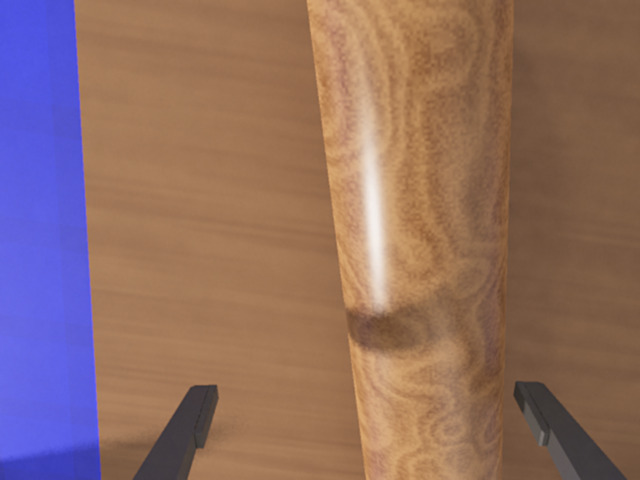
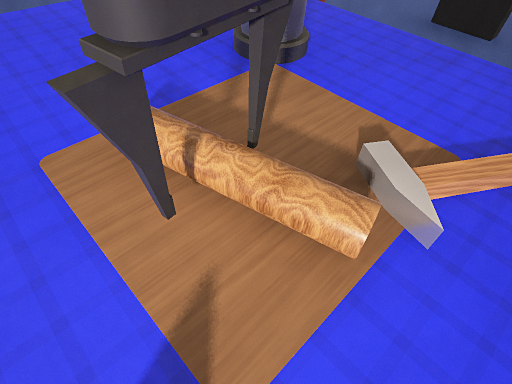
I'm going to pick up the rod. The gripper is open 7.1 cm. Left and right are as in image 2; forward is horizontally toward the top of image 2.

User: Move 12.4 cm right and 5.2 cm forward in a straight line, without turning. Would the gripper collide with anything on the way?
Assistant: Yes
